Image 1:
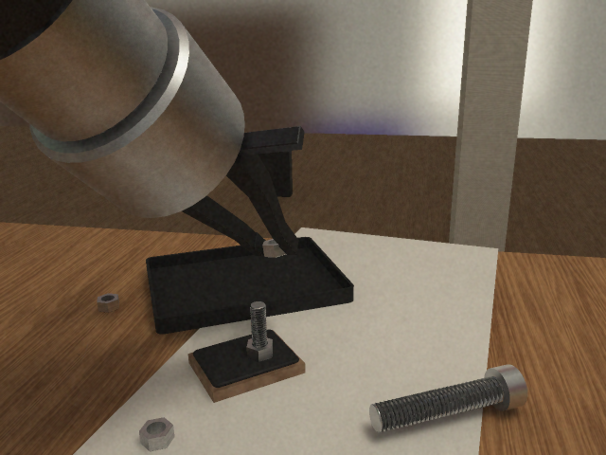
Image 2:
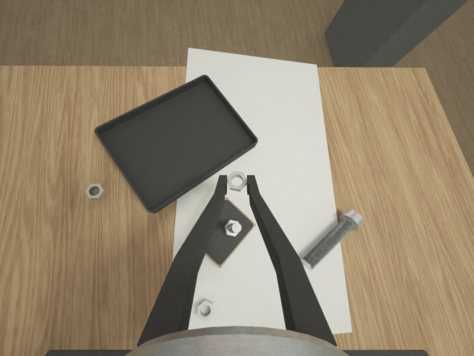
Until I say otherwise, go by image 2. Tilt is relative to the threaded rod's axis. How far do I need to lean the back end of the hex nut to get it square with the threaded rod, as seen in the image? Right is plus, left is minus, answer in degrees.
8.9°
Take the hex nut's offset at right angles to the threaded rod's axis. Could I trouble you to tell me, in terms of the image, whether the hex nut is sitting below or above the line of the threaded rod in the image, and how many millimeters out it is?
Above, 40.2 mm
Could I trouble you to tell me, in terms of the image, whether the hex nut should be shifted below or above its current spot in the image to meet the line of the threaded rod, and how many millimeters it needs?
Below, 40.2 mm
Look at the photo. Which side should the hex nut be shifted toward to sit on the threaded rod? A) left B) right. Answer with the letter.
B
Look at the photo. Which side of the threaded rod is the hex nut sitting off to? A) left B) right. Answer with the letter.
A
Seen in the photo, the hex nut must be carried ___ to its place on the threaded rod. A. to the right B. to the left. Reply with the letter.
A
